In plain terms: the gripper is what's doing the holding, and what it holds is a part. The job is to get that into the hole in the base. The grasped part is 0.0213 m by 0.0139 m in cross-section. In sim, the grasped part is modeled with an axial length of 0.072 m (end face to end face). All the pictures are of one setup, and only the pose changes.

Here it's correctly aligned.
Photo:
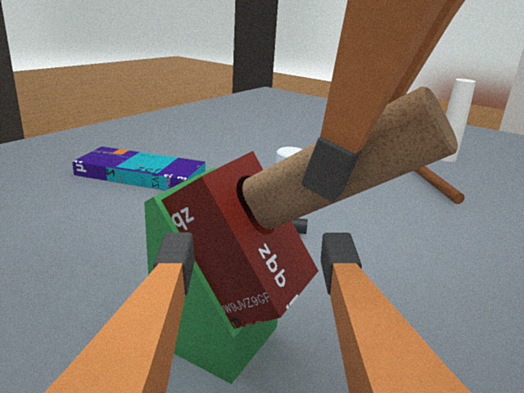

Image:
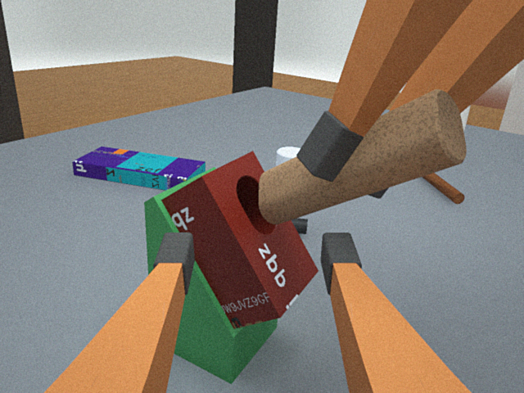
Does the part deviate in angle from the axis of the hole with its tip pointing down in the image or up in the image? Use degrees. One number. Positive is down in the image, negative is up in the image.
-2
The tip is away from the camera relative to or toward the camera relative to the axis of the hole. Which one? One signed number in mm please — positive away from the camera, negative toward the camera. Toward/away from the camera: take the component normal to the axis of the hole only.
2.5
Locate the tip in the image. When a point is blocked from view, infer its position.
(271, 197)
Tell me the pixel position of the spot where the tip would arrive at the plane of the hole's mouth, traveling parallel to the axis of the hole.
(260, 202)

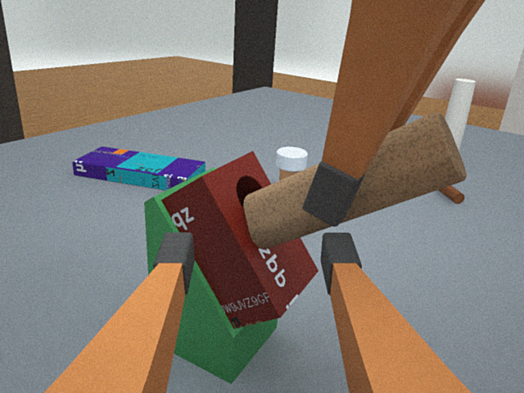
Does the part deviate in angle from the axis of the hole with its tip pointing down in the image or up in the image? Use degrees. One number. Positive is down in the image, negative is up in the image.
-2
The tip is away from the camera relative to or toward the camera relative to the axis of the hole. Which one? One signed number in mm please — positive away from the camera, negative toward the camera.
-5.8
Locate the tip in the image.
(256, 222)
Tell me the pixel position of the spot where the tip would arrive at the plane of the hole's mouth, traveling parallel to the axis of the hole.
(255, 222)

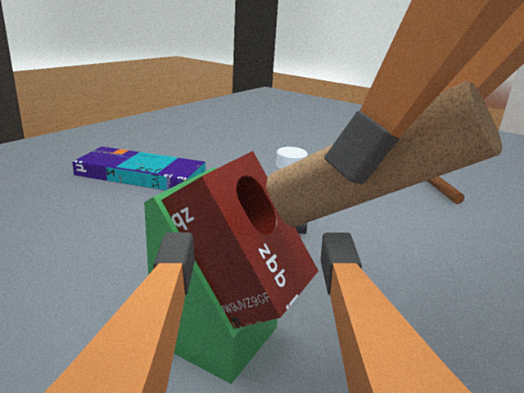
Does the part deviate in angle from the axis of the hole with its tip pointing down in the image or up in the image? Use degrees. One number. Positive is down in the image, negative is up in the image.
-2
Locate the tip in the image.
(282, 200)
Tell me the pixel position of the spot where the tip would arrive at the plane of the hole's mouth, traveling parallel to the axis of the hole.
(260, 210)

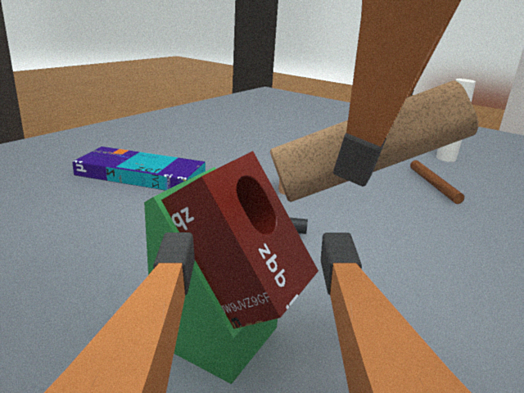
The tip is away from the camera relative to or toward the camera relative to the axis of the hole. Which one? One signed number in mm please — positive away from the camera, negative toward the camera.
3.9
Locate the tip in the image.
(278, 176)
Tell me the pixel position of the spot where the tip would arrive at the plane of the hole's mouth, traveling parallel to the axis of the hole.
(255, 187)

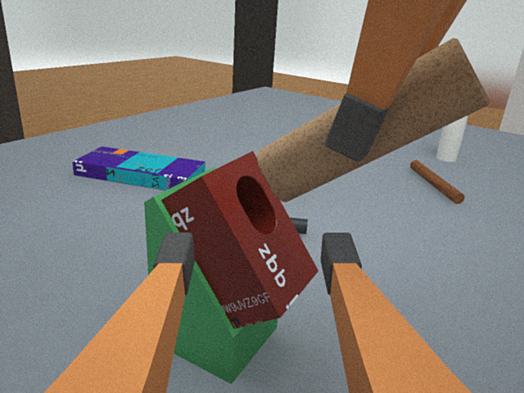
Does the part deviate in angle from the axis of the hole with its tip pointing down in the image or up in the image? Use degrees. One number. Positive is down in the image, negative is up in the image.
1
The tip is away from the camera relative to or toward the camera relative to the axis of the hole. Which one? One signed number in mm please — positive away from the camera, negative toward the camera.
-1.1
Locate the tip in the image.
(272, 176)
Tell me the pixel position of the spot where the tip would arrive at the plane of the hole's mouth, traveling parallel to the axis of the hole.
(247, 189)

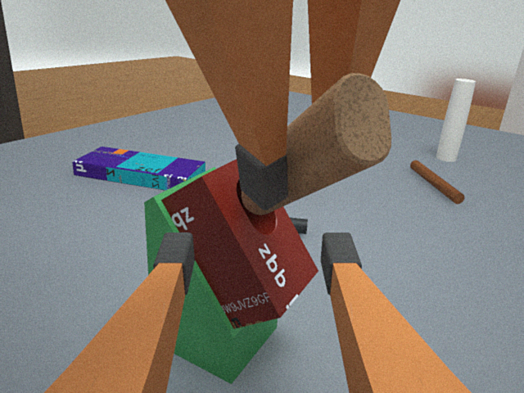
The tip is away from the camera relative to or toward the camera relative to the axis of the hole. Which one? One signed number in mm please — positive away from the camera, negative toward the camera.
-2.2
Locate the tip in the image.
(258, 186)
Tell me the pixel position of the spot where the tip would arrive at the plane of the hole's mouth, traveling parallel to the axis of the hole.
(247, 192)
